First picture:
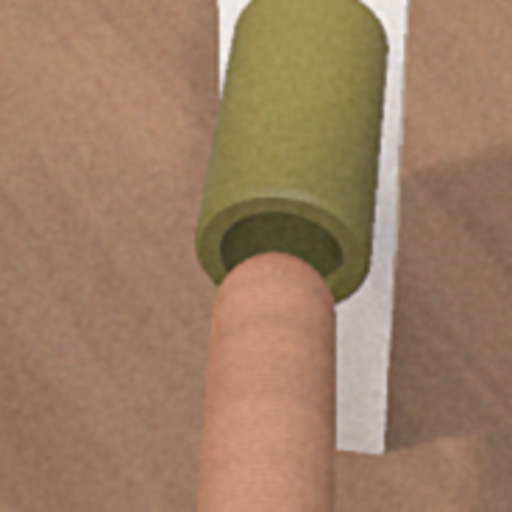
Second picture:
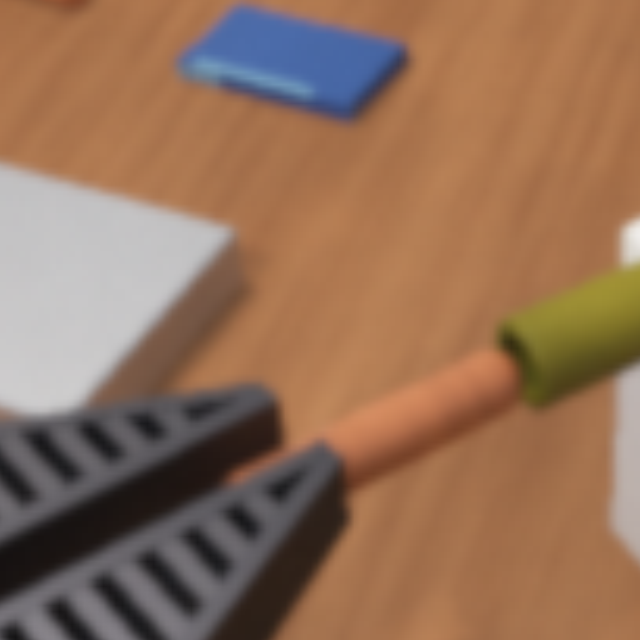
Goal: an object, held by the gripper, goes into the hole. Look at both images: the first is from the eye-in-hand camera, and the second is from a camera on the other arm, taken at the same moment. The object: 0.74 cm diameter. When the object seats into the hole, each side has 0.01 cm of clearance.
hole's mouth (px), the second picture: (519, 366)
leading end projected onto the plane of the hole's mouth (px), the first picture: (276, 267)
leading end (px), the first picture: (276, 270)
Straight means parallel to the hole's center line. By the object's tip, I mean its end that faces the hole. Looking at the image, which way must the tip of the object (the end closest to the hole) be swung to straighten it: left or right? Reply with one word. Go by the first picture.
right
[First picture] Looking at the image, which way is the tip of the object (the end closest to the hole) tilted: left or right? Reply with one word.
left
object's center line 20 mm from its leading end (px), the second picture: (365, 448)
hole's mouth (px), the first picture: (281, 256)
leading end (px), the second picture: (516, 372)
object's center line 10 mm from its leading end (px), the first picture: (270, 413)
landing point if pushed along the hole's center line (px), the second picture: (517, 371)
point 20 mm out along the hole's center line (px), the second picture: (360, 437)
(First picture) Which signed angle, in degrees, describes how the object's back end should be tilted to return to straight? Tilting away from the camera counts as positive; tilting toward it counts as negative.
+1.9°
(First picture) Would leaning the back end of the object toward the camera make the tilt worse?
Yes
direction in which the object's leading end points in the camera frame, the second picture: [0.83, -0.44, 0.33]
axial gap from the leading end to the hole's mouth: 0.2 mm
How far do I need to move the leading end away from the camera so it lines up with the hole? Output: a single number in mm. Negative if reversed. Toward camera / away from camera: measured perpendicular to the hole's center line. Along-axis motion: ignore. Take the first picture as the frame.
-1.0
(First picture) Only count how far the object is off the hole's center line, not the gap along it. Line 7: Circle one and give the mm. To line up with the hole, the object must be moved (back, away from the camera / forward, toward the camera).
Forward, toward the camera, 1.0 mm
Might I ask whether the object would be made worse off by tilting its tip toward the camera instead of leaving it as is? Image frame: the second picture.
No
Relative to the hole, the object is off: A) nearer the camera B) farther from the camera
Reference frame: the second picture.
B
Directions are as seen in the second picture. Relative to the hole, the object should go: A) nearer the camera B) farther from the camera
A
